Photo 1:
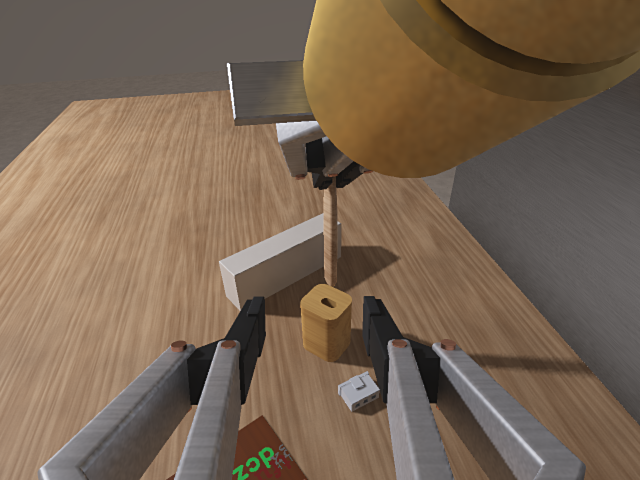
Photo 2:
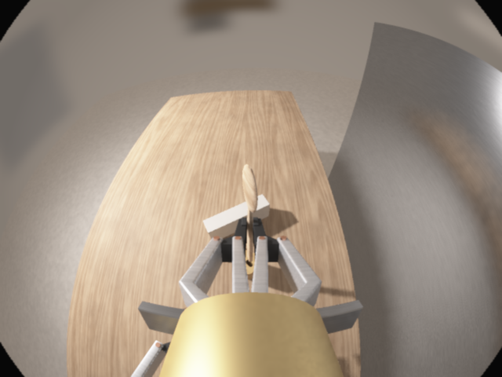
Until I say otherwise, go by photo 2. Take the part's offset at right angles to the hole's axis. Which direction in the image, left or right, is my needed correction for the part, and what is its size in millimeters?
Left, 1.4 mm
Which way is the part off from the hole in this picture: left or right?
right
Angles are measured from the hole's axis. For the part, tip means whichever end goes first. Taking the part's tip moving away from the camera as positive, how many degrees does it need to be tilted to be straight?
6°
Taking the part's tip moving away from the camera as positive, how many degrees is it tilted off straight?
-6°
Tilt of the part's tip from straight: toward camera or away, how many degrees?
Toward, 6°
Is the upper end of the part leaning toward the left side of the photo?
No
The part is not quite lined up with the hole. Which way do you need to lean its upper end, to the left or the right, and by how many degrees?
To the left, 2°
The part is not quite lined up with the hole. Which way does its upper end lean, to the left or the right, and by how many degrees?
To the right, 2°
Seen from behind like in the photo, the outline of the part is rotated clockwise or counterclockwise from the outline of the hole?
clockwise
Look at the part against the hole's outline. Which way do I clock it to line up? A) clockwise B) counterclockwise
B
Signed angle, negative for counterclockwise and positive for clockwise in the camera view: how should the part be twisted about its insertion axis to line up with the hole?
-23°
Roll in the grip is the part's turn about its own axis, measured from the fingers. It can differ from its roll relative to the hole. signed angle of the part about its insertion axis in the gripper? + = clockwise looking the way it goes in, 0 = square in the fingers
-20°
